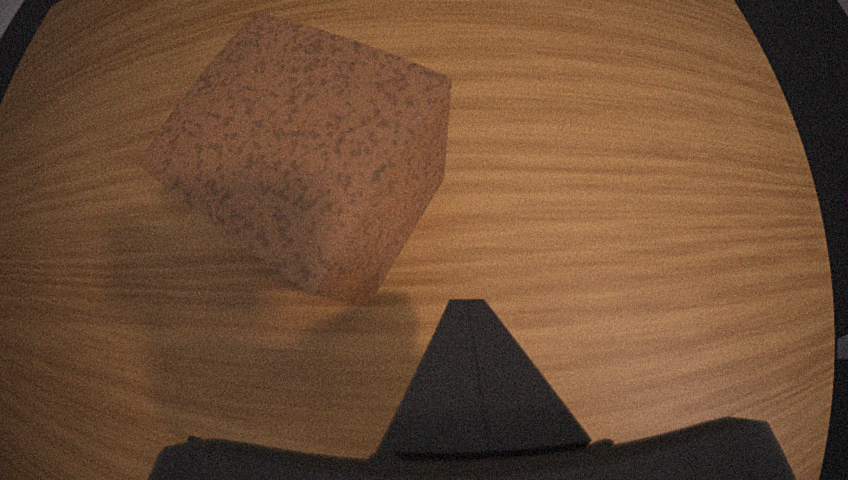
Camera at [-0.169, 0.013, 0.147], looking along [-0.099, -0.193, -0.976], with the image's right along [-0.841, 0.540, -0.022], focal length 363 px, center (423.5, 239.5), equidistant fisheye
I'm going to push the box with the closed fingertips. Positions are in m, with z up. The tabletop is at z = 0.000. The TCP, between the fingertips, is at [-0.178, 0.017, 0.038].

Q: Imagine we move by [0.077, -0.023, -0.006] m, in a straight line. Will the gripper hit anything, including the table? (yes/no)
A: no

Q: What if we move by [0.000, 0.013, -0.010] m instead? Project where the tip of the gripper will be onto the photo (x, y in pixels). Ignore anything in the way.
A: [484, 347]

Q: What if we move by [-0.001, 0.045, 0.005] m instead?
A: [547, 431]
